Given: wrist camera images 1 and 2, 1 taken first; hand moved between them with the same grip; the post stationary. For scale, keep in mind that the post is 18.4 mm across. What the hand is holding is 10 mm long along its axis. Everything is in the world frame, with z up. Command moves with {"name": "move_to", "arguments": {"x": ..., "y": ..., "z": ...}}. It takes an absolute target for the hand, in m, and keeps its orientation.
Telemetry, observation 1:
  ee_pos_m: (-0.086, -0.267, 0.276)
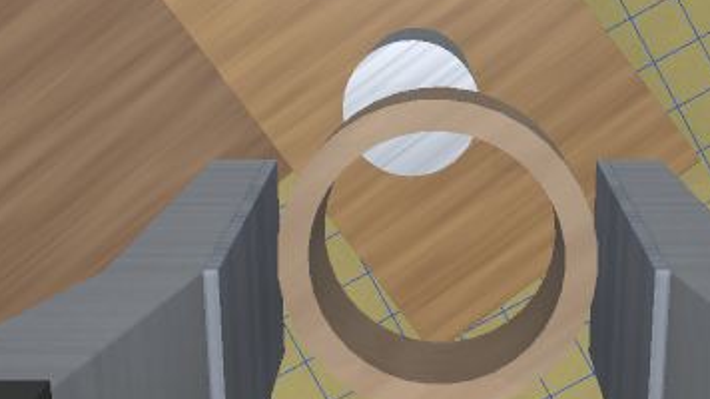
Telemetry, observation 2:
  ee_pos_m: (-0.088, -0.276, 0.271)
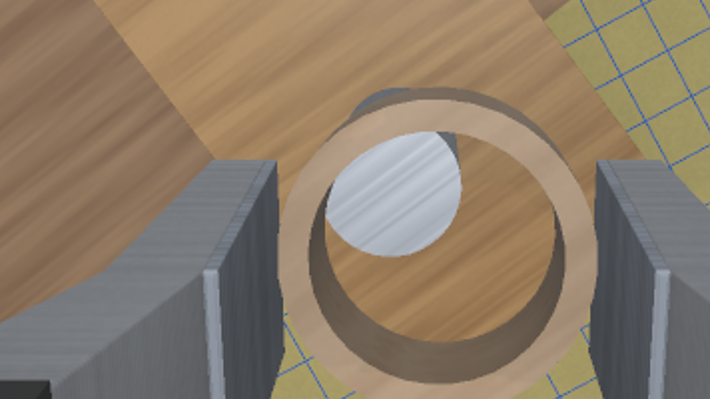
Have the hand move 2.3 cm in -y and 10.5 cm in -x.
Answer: {"name": "move_to", "arguments": {"x": -0.193, "y": -0.299, "z": 0.271}}

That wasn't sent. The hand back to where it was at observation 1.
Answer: {"name": "move_to", "arguments": {"x": -0.086, "y": -0.267, "z": 0.276}}
